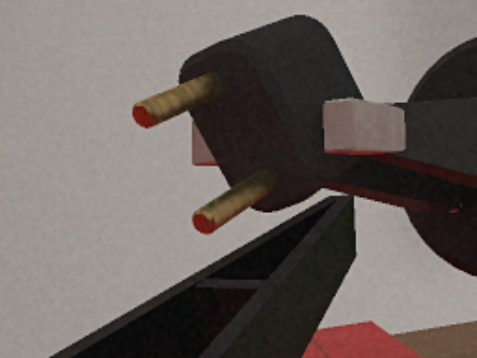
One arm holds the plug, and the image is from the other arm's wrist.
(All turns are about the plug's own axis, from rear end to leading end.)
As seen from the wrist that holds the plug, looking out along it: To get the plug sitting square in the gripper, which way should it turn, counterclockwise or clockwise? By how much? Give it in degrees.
Counterclockwise, 14°
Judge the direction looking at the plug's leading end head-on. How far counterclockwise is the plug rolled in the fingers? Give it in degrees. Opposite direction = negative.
14
